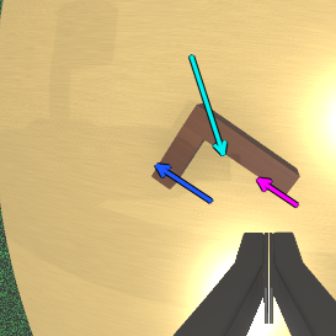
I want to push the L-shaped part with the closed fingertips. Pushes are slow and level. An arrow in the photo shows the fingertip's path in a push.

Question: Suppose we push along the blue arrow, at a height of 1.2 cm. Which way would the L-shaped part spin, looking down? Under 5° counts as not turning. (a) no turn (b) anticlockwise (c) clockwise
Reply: c
